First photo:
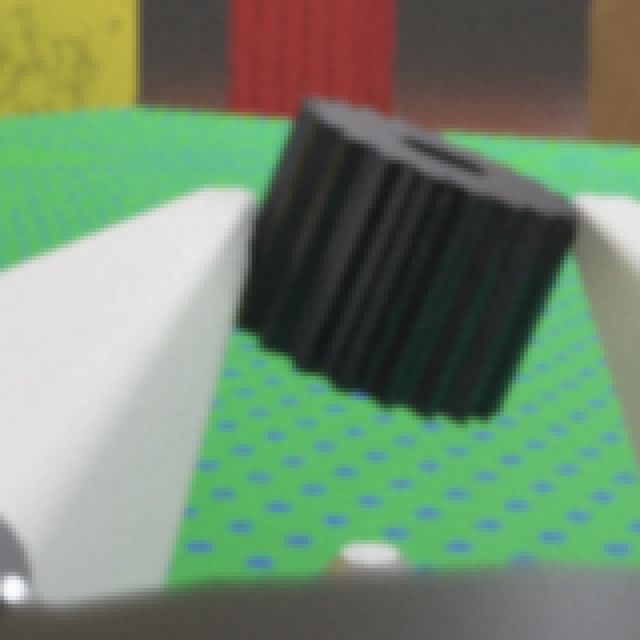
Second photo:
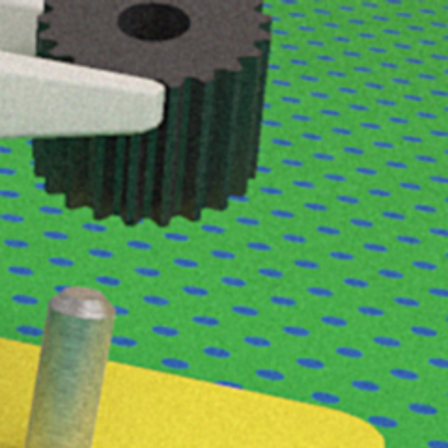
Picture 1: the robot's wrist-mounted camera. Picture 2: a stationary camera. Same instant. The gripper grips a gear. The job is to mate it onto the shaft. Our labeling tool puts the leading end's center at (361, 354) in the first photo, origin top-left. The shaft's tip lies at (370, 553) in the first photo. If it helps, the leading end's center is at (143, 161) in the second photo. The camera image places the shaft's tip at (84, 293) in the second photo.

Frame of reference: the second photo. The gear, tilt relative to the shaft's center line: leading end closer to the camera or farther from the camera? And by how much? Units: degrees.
farther, 20.0°
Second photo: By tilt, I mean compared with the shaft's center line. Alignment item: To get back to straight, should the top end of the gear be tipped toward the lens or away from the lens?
The top end should be tipped 20.0° away from the lens.
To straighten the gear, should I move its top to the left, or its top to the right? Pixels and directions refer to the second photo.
Top to the right
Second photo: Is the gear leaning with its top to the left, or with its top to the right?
Top to the left
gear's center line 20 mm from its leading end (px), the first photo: (433, 181)
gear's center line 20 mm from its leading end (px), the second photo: (152, 40)
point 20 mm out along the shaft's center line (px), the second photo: (107, 161)
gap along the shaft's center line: 20.7 mm
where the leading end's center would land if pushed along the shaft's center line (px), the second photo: (119, 297)
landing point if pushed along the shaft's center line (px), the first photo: (358, 536)
